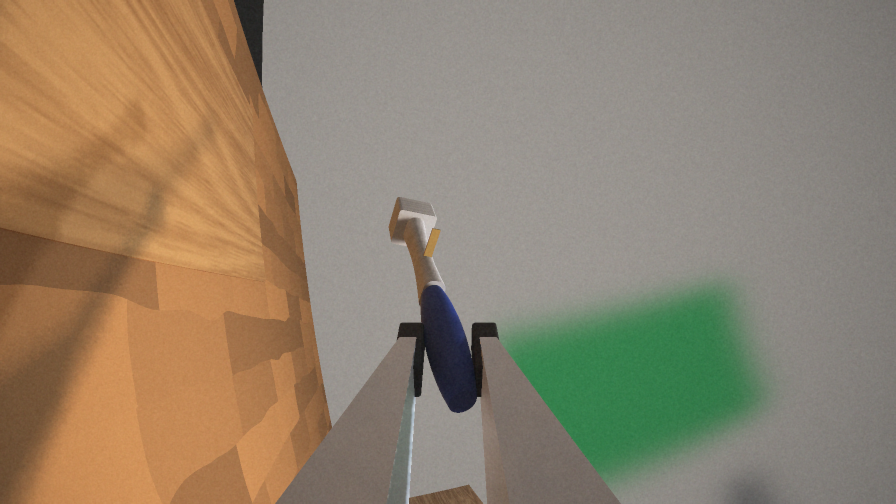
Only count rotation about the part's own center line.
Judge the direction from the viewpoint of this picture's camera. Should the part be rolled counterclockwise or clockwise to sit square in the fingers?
Counterclockwise
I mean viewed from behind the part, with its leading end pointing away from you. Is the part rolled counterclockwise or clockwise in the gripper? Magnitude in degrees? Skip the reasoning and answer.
18.2° clockwise
